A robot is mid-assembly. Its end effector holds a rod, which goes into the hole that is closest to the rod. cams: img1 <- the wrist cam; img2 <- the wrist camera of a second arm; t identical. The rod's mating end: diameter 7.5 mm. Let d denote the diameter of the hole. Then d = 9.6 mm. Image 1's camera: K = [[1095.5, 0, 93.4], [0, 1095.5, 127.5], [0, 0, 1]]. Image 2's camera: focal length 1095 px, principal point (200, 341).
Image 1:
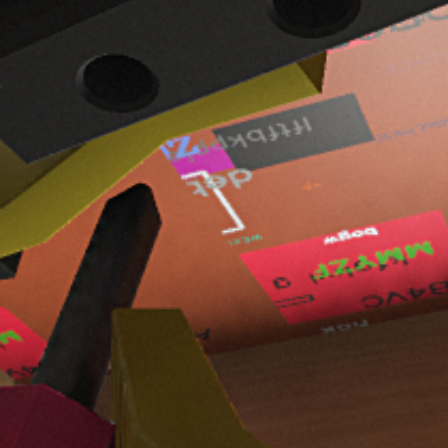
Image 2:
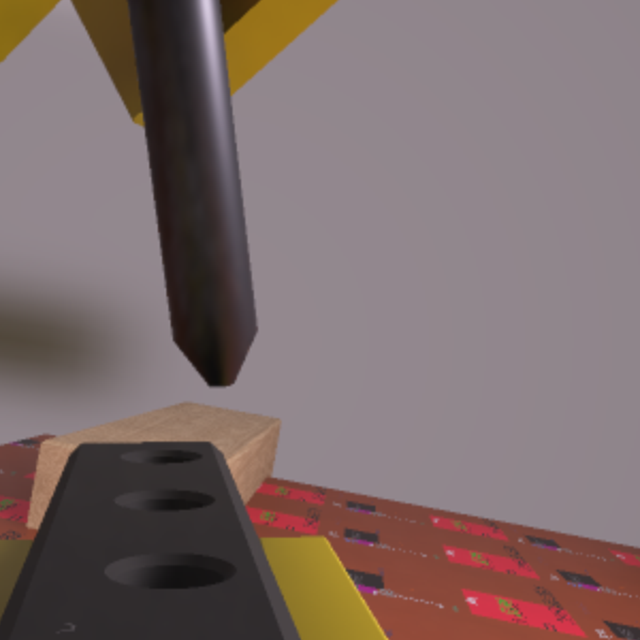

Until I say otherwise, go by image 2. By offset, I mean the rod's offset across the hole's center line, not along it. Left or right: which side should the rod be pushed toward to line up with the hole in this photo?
left

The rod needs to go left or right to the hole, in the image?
Left

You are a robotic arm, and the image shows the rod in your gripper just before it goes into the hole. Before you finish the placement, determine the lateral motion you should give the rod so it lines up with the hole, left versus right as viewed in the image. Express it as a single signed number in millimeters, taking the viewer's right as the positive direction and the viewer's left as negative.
-4.4 mm

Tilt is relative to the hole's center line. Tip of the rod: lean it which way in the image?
Left

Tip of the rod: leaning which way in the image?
Right

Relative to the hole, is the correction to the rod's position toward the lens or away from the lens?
Toward the lens

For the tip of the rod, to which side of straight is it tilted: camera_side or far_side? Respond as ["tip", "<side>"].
["tip", "far_side"]

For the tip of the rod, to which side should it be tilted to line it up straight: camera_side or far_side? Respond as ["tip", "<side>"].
["tip", "camera_side"]

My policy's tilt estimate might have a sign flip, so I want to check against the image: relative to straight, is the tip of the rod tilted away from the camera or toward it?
The tip is tilted away from the camera.
